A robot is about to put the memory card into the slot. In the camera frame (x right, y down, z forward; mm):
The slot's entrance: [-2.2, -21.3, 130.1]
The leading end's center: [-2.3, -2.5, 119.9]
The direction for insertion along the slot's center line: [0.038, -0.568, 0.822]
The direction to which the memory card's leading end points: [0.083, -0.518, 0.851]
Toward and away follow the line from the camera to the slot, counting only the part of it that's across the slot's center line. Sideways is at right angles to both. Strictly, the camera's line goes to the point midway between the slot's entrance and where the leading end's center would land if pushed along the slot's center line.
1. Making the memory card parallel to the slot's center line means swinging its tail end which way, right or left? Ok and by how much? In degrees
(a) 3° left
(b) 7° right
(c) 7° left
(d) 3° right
d
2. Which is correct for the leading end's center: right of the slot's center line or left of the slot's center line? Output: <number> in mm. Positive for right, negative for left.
1.6
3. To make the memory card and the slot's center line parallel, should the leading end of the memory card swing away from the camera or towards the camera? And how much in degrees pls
Towards, 3°
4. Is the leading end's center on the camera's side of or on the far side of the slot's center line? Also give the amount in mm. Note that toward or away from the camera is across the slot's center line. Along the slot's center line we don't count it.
Far side, 9.6 mm
